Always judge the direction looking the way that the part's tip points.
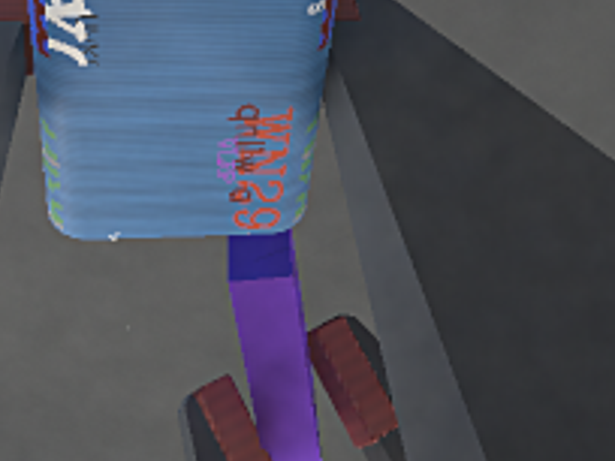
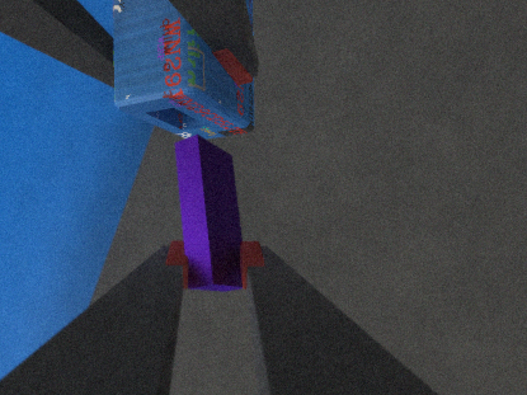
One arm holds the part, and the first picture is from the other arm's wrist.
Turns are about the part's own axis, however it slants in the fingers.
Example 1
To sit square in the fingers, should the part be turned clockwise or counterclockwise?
clockwise
